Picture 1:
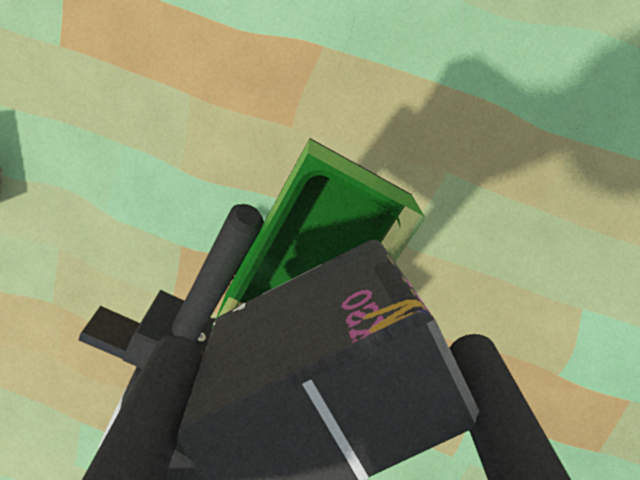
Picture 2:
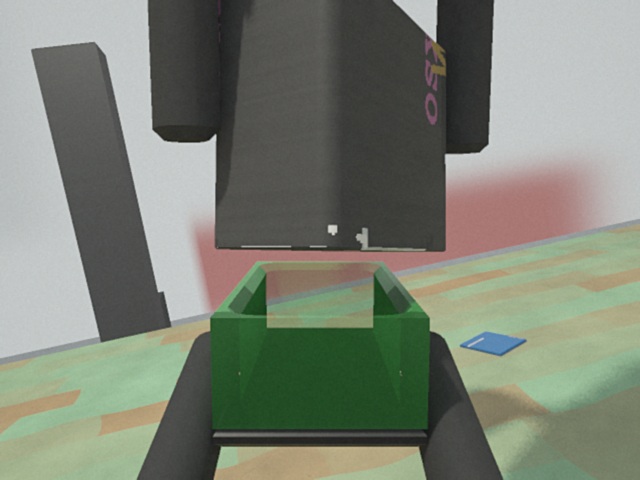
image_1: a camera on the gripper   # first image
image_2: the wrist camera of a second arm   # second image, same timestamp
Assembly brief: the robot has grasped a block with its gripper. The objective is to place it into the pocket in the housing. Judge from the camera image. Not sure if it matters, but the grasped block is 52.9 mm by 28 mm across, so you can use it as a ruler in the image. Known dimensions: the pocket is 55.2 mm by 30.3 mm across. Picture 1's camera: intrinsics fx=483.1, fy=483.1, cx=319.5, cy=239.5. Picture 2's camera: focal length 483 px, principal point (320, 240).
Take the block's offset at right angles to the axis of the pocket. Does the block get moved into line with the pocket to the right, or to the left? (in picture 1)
left

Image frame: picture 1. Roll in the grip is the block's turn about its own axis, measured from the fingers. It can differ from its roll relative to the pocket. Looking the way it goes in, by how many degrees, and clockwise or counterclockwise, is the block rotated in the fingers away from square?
It's rotated 26° counterclockwise away from square.

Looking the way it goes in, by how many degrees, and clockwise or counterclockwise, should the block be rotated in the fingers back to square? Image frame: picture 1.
It should be rotated 26° clockwise back to square.

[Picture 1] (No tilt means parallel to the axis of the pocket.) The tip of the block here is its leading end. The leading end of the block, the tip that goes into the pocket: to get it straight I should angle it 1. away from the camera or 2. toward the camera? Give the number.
2

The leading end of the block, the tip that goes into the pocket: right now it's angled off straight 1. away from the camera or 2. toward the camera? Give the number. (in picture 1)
1

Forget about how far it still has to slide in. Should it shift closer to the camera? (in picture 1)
Yes

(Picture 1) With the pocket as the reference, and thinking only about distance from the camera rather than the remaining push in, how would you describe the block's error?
Further from the camera than the target

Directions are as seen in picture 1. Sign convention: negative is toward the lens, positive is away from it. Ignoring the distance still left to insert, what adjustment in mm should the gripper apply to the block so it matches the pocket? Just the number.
-10

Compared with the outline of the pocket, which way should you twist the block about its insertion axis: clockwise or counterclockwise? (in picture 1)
Twist it counterclockwise.

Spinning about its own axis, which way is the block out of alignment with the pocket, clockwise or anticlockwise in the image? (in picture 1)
It's out clockwise.

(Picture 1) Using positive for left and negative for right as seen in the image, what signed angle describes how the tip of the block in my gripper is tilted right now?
4°

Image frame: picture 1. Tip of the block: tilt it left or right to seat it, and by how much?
Right by 4°
